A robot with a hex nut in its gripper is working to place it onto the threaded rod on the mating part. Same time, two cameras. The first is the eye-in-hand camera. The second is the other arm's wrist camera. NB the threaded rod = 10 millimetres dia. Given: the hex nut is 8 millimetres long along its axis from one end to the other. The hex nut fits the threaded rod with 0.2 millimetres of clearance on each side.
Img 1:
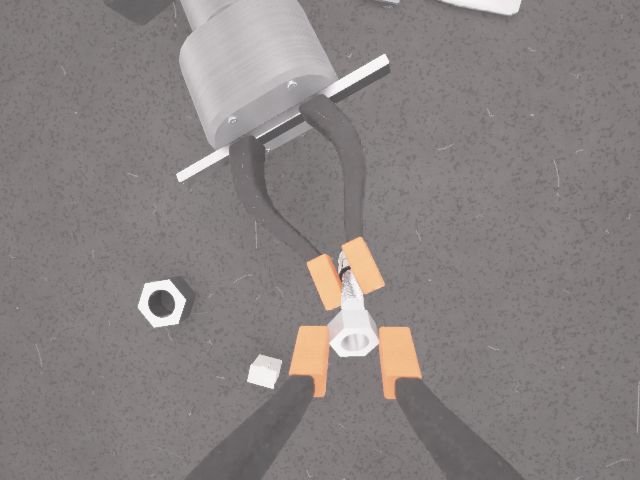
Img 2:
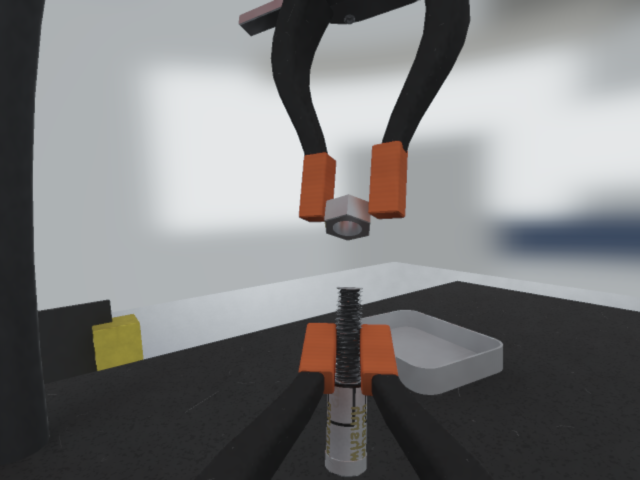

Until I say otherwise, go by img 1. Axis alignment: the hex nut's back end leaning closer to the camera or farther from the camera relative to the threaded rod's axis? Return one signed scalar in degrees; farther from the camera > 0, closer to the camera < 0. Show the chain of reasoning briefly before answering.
If it were straight, the hex nut would be seen about 30° from end-on
It's seen about 51° from end-on
Its back end leans 51 - 30 = 21° farther from the camera, so its leading end points closer to the camera
=> 21

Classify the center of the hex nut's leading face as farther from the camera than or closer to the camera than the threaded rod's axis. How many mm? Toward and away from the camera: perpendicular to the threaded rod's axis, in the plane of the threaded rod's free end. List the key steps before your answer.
Img 1: leading end at (351, 323), threaded rod at (352, 308)
Img 2: leading end at (347, 228), threaded rod at (349, 287)
Let g be the gap along the axis, d the offset away from img 1's camera, and s the offset to the right in img 1
s ≈ -0.7 mm
In img 1 it looks 5.6 mm out along the axis: 0.47 g + 0.88 d = 5.6
In img 2 it looks 20.6 mm out along the axis: 1.0 g = 20.6
Solving: g = 20.6 mm, d = -4.6 mm
=> closer, 4.6 mm

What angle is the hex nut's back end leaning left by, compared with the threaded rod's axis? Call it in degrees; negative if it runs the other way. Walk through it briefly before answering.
Leading end at (351, 323)
10 mm back along its center line: (355, 346)
If it were straight, that would be at (352, 338)
The difference has a component of 3.2 px right
At about 2.85 px/mm, that's 3.2 / 2.85 = 1.1 mm
Its back end leans asin(1.1 / 10) = 6° that way, so its leading end points left
=> -6

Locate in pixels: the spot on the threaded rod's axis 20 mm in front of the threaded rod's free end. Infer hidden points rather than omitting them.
(353, 333)

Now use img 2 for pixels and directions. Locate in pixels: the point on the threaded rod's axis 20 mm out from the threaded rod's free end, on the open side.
(350, 232)

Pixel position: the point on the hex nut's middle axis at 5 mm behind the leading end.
(348, 216)

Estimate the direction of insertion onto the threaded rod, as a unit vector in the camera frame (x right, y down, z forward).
[-0.03, 0.99, -0.12]

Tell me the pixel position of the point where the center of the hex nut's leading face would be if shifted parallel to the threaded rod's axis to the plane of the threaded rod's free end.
(345, 286)

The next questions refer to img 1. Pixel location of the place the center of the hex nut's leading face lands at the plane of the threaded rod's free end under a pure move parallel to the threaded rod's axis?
(350, 298)

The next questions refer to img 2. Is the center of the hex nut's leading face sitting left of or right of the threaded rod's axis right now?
left

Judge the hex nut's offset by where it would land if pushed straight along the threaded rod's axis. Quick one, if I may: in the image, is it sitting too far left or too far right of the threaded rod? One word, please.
left

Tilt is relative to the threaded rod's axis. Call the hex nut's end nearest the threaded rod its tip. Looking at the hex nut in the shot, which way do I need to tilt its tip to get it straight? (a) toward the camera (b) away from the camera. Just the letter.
b

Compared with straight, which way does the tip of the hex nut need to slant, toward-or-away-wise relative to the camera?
Away from the camera

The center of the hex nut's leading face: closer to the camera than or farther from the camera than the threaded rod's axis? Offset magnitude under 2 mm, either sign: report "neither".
closer

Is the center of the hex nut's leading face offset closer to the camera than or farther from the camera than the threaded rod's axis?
closer
